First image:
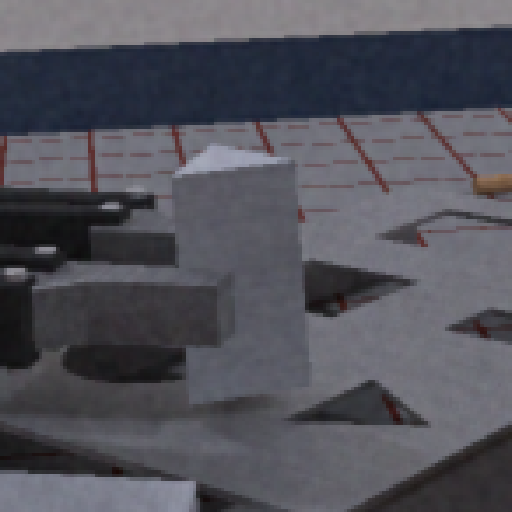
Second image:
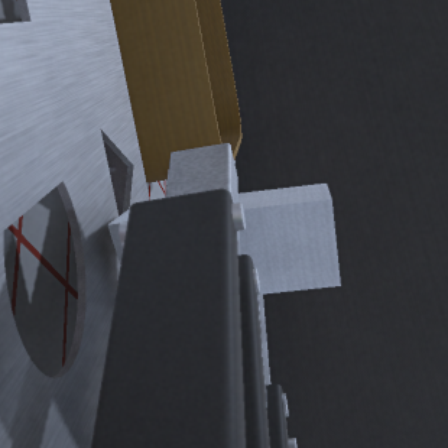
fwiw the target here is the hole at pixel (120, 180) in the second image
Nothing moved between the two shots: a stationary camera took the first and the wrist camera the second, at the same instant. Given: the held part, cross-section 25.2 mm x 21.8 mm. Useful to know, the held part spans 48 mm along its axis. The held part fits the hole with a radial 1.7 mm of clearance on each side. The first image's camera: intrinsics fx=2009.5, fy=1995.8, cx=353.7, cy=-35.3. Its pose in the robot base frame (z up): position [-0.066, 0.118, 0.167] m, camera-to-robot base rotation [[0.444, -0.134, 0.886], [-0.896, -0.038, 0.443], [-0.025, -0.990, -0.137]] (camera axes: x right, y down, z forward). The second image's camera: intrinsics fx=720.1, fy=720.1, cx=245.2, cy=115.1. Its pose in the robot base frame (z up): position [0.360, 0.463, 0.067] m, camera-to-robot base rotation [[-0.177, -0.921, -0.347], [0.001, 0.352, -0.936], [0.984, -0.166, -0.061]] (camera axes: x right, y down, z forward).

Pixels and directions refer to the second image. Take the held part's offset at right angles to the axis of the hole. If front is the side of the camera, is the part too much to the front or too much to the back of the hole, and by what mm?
Too much to the front, 19.2 mm.
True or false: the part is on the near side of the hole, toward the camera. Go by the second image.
True
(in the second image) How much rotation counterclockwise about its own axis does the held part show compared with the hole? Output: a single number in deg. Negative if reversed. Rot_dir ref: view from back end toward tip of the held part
23
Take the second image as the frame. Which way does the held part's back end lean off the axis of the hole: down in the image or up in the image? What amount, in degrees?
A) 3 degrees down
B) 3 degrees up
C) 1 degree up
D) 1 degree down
A
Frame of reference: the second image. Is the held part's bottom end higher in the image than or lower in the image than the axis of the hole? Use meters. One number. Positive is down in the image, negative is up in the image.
0.0158
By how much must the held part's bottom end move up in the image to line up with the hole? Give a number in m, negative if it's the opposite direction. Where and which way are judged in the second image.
0.0158
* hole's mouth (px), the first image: (361, 408)
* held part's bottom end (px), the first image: (243, 383)
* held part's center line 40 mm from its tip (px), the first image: (229, 197)
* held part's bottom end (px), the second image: (125, 245)
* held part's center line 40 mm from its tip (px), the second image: (298, 226)
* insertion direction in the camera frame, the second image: [-0.98, 0.17, 0.06]
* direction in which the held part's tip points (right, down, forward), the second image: [-0.99, 0.12, 0.07]
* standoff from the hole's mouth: 0.0039 m
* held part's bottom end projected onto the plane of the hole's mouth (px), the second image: (109, 248)
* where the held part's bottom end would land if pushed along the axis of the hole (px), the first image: (244, 401)
